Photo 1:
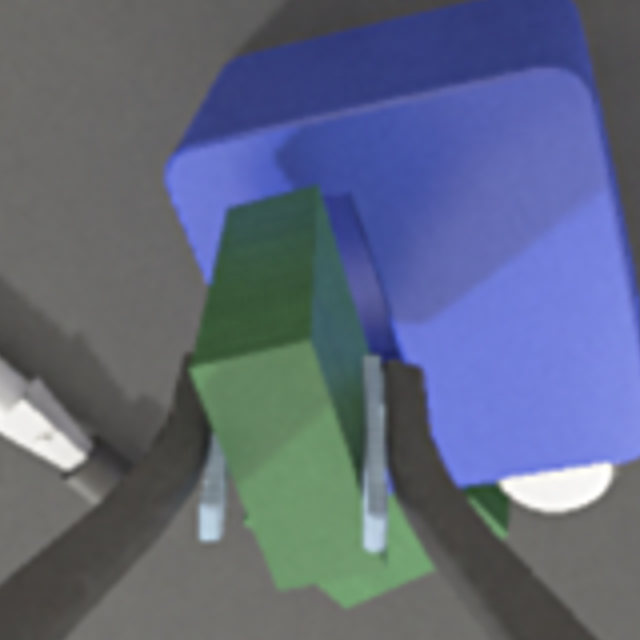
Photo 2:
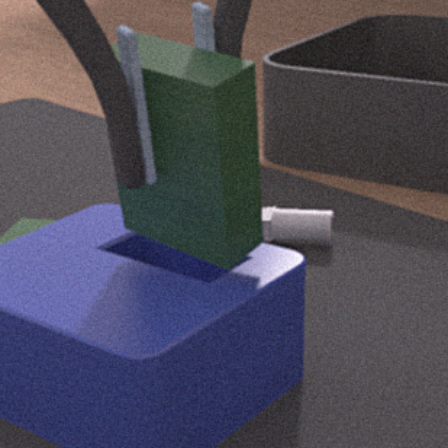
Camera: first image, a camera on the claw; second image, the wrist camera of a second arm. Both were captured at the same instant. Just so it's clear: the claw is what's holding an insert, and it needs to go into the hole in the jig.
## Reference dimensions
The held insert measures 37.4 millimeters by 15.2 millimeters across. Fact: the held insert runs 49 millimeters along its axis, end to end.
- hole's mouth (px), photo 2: [172, 252]
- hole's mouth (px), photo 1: [330, 304]

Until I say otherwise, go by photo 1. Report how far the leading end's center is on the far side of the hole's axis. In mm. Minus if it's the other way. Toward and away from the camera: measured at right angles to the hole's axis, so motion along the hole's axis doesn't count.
-5

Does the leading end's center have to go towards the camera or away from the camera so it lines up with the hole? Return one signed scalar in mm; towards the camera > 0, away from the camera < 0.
-5
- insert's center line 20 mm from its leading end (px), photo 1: [300, 359]
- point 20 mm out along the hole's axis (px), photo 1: [311, 378]
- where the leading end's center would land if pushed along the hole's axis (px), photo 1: [310, 276]
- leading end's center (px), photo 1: [304, 296]
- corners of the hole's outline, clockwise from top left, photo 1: [243, 216], [346, 196], [410, 386], [316, 399]

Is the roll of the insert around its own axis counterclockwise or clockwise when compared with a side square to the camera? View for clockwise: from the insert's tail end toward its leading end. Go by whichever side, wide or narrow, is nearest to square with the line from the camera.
counterclockwise
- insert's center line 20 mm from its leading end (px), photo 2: [185, 169]
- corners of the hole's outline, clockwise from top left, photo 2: [99, 247], [141, 227], [249, 257], [208, 280]

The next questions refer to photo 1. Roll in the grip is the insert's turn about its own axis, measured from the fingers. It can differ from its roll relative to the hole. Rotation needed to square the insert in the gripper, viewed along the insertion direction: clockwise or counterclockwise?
Clockwise

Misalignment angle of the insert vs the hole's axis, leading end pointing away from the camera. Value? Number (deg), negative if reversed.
+9

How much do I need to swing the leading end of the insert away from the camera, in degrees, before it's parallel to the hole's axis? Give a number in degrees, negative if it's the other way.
-9
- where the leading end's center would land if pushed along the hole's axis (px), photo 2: [193, 255]
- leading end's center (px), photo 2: [192, 235]
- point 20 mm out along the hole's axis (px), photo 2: [167, 183]

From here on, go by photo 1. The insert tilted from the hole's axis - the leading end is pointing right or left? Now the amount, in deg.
6 degrees left

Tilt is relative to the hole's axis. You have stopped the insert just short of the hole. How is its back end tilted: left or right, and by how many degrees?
Right, 6°
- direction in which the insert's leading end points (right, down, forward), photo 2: [0.08, 0.71, 0.70]
